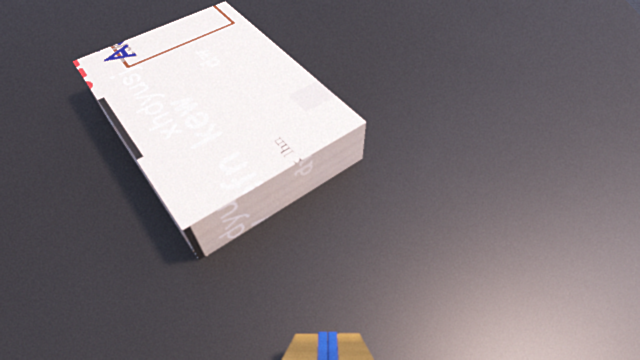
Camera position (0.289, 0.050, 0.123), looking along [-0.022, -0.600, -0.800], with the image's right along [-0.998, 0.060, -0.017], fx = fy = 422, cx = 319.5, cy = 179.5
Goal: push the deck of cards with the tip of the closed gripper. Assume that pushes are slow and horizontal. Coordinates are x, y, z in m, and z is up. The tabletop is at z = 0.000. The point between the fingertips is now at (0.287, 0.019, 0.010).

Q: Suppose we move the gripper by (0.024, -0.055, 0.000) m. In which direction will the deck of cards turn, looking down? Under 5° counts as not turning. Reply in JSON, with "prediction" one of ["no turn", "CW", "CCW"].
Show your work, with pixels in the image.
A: The push goes from (327, 345) to (245, 180).
In the image, it goes mostly up.
The center of mass is at (214, 108).
The push's line passes through the center of mass.
Pushing up, through the center of mass, slides it with almost no turn.
Answer: {"prediction": "no turn"}
